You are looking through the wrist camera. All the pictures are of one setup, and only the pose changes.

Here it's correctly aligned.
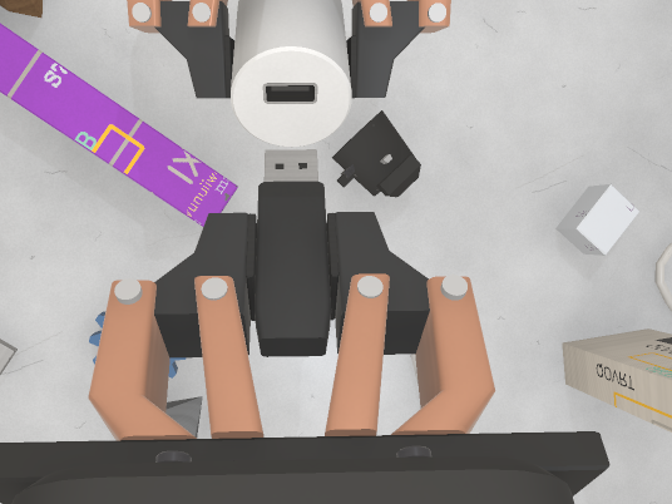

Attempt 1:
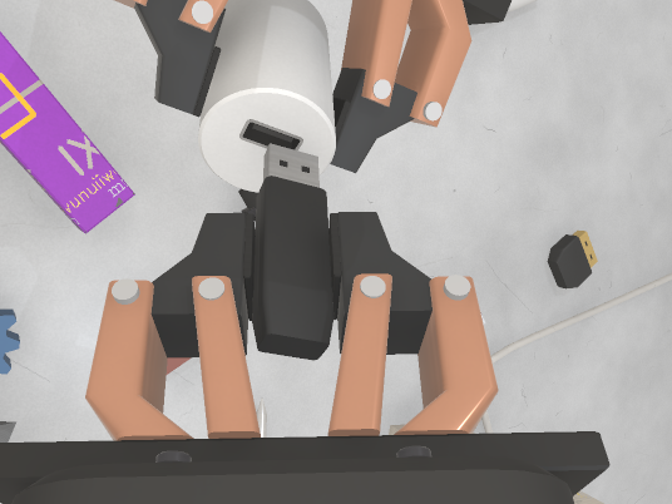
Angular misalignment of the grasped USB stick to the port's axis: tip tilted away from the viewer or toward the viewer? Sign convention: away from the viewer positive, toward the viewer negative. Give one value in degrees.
0

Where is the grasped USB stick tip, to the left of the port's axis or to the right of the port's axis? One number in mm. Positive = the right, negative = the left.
4

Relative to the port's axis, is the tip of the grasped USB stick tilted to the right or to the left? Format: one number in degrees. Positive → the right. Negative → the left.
0

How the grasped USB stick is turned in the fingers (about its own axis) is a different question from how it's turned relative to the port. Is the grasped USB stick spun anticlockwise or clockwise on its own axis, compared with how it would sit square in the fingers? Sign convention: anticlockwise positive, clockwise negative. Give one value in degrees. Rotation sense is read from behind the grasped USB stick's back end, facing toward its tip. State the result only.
-20
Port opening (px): (271, 138)

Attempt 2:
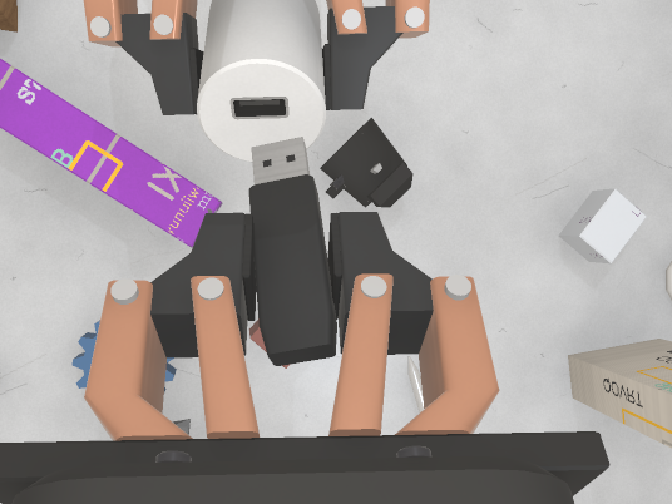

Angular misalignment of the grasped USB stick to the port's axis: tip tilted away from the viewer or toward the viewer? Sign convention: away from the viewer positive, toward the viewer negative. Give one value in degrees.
-7

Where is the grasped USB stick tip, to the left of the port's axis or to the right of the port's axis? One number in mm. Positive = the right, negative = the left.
5

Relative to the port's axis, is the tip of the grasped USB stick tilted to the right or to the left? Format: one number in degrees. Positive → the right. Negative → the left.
-5

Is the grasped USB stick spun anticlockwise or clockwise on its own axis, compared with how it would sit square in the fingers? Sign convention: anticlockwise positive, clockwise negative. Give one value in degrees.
11
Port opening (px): (259, 107)

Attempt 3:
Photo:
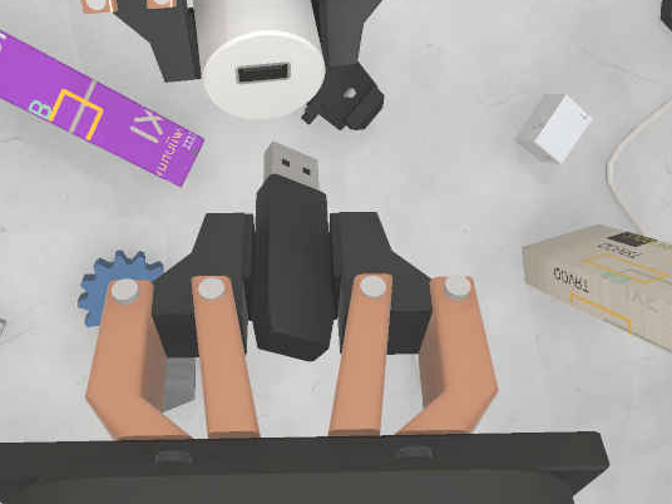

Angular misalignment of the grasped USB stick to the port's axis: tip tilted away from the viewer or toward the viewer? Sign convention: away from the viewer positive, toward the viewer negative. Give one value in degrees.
13

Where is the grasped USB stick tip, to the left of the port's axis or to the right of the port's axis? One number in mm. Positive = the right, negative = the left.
3

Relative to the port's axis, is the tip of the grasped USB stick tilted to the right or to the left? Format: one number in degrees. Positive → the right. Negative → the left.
7

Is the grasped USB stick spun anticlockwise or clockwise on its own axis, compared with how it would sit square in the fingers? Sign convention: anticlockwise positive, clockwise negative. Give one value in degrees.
-29
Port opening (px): (263, 73)

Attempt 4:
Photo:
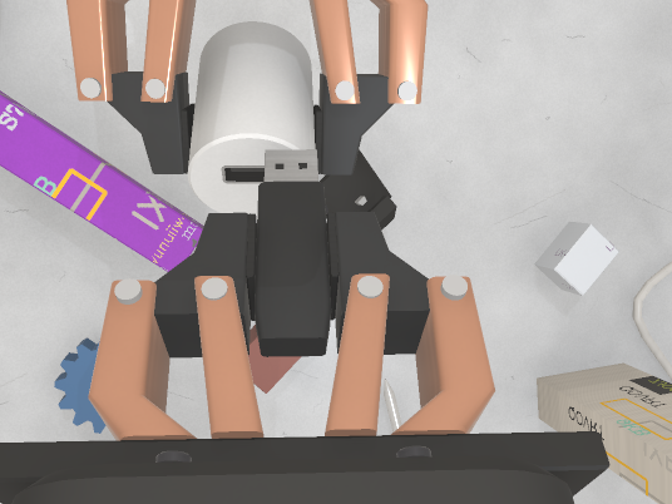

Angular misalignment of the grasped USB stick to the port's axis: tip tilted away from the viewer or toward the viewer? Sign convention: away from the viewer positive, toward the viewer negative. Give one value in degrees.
4

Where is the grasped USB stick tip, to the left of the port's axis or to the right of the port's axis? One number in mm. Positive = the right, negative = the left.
9

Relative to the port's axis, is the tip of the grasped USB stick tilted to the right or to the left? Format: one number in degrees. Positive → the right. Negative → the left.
0

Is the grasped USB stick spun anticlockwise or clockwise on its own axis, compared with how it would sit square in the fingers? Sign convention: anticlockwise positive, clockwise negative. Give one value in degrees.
0
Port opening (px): (250, 174)

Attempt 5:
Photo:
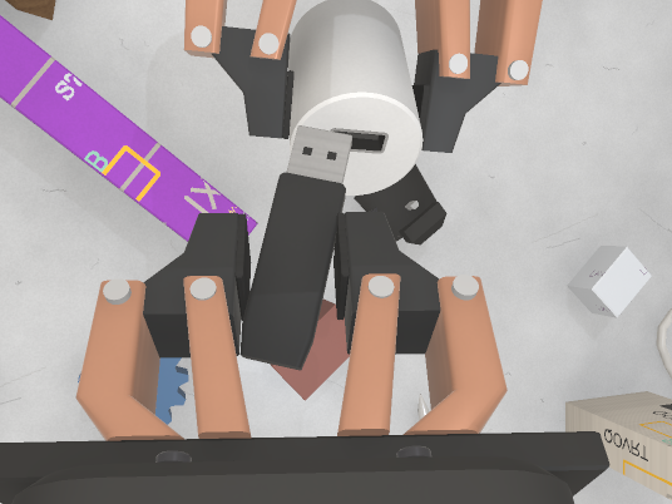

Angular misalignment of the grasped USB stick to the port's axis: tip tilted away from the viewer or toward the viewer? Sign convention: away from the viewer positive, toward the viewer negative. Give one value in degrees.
-22

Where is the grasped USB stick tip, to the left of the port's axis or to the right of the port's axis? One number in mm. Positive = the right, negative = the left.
-7

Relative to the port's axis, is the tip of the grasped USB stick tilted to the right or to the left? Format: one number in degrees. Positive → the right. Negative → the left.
17

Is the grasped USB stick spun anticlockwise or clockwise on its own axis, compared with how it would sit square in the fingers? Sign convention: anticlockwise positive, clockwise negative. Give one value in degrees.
3
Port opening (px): (357, 141)

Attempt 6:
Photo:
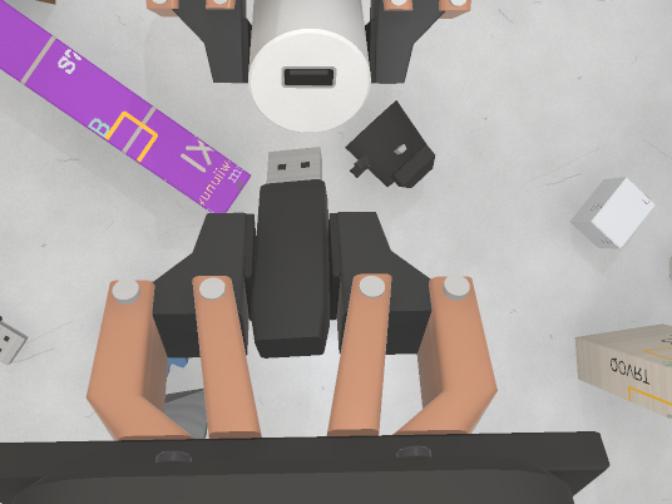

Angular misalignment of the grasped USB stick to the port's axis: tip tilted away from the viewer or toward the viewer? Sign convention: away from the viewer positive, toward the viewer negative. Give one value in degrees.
0

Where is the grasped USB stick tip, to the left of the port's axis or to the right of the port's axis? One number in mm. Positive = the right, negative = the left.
-3

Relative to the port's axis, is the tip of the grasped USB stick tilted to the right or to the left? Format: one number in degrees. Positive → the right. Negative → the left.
1

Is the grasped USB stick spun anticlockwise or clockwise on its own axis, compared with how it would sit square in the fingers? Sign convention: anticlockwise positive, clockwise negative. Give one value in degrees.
9
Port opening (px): (308, 77)

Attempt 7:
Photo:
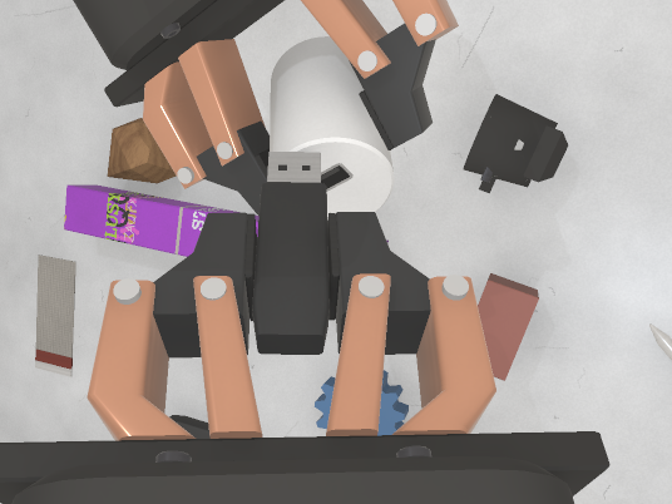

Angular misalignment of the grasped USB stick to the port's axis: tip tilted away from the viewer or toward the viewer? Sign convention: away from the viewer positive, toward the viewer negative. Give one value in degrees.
2

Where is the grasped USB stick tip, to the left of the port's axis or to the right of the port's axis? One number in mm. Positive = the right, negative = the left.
-7

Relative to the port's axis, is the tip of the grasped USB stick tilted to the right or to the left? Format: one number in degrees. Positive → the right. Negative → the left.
2

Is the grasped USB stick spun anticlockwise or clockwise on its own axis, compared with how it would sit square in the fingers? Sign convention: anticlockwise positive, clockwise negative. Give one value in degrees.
0
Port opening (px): (324, 181)
